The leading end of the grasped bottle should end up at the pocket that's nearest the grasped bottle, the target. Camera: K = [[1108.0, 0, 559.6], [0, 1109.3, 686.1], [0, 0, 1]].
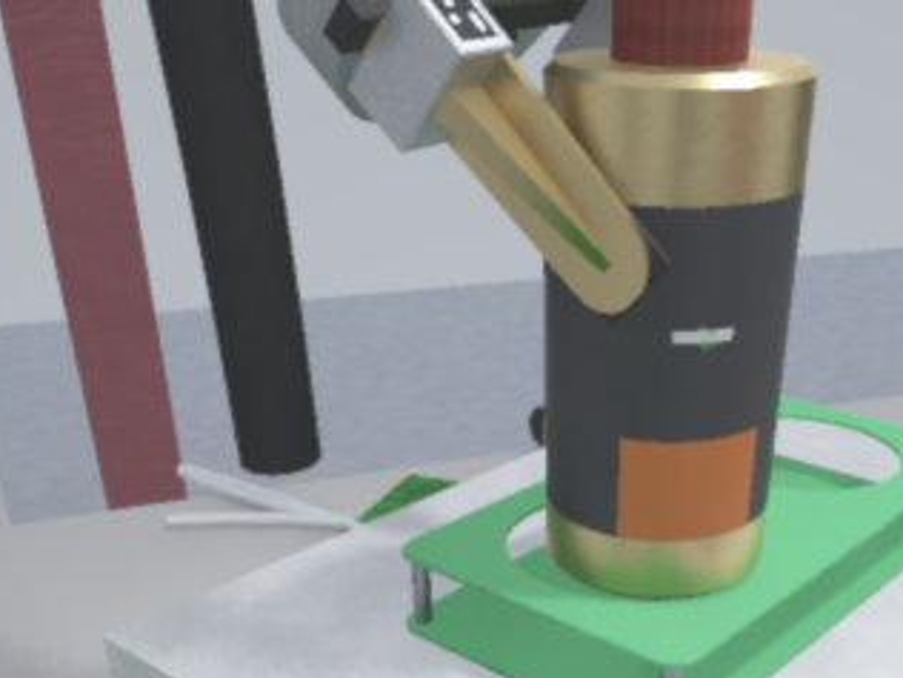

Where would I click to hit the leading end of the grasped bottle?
(652, 549)
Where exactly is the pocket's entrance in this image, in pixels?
(629, 542)
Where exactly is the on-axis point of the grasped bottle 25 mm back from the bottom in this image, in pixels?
(657, 459)
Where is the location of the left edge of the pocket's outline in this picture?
(506, 535)
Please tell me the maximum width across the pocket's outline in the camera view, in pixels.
247
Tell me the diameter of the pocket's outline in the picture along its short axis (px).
108
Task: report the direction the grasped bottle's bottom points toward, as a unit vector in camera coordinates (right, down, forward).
[0.00, 0.82, 0.57]
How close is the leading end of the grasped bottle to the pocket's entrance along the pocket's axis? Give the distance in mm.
1.1 mm
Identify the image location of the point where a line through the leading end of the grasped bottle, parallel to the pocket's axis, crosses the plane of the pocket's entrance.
(652, 553)
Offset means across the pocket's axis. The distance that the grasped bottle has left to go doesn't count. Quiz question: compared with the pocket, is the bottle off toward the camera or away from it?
Toward it
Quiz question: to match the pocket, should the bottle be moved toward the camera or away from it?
Away from it
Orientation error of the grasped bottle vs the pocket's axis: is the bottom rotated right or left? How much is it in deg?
1° right
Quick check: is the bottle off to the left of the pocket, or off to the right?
It's off to the right.
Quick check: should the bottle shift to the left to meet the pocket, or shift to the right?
It should shift to the left.
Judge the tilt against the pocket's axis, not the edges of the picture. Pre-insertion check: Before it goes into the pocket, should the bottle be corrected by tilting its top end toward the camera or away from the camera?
Its top end should be tilted 2° away from the camera.
